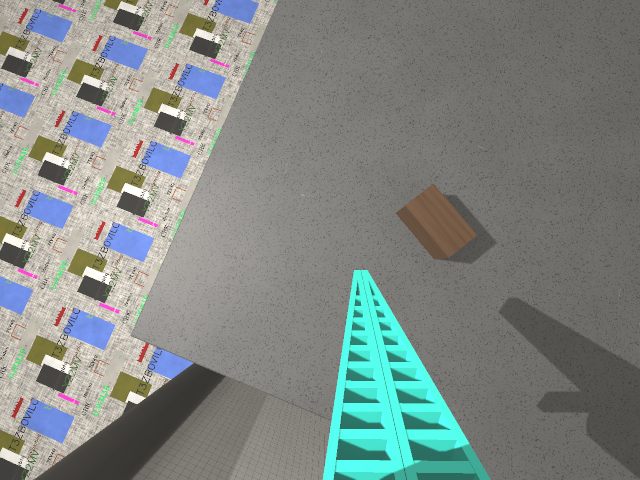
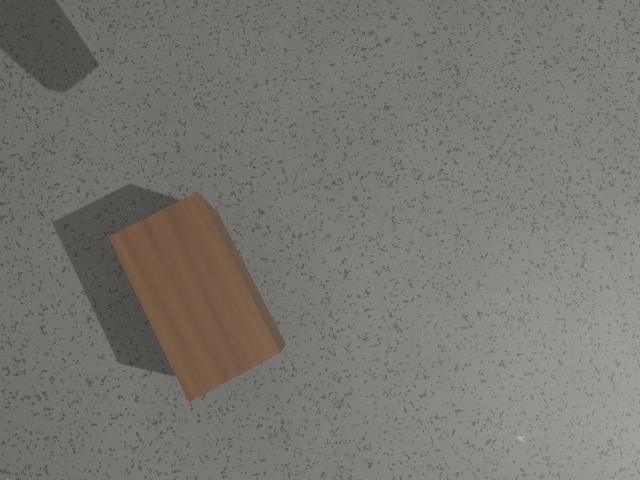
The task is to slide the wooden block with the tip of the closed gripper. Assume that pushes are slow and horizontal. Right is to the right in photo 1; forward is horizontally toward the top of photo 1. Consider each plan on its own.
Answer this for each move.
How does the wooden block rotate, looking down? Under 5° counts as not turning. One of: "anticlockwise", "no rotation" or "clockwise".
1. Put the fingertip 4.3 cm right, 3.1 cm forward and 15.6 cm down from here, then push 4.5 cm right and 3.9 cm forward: clockwise
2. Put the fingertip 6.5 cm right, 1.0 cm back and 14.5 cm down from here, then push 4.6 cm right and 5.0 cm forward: anticlockwise
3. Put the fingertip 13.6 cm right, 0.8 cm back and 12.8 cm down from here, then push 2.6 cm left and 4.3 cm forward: no rotation
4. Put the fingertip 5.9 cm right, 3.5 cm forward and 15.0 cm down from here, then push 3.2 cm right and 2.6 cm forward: clockwise
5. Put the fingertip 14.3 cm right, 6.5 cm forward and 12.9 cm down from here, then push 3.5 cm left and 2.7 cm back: clockwise
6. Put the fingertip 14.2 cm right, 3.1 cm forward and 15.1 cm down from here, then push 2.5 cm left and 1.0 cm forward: no rotation
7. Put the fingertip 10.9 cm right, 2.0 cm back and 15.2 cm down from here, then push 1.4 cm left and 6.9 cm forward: no rotation
